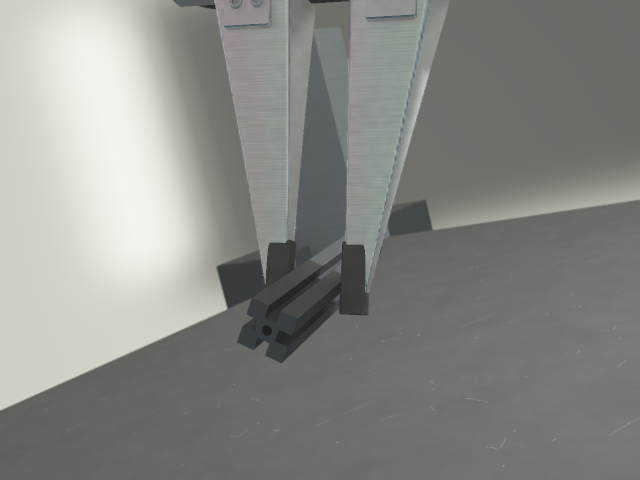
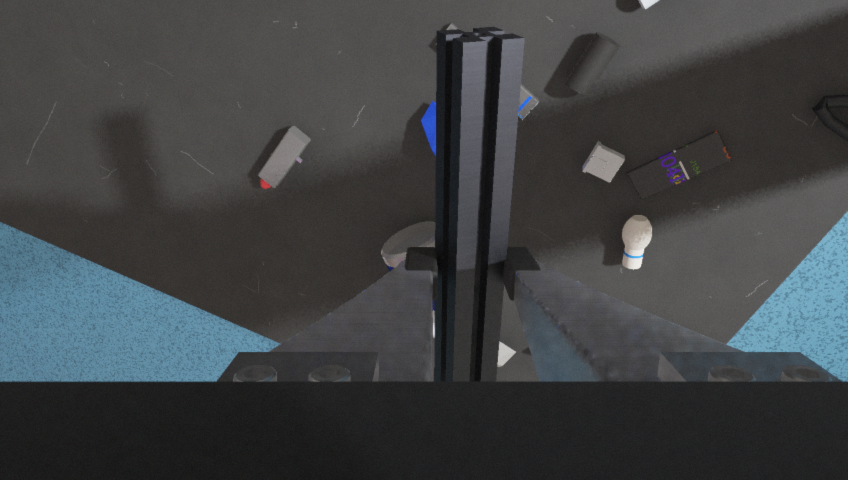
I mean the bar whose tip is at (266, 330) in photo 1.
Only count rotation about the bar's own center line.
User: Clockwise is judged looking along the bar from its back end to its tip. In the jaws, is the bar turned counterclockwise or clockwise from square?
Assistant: Counterclockwise
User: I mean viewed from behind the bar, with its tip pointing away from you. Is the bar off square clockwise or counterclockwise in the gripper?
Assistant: Counterclockwise
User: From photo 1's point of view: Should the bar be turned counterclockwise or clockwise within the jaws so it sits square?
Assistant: Counterclockwise
